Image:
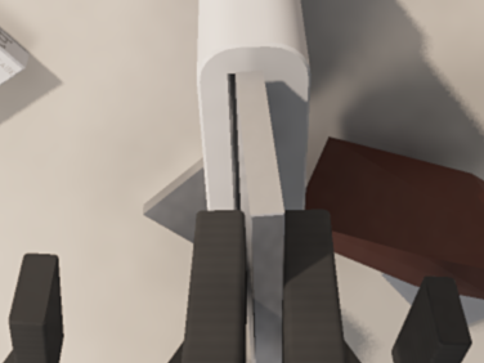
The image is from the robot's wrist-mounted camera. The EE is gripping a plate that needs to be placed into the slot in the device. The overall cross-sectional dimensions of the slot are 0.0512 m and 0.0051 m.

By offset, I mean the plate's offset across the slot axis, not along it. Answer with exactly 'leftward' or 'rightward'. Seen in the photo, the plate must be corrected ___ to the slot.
leftward
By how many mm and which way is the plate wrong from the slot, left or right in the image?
0.9 mm right
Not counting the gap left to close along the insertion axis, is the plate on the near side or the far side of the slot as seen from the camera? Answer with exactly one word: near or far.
near
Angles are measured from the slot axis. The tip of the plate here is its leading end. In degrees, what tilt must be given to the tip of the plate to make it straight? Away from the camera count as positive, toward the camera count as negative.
-4°
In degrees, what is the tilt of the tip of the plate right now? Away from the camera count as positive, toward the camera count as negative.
+4°
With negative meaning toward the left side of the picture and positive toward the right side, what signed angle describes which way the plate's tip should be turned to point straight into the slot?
+2°
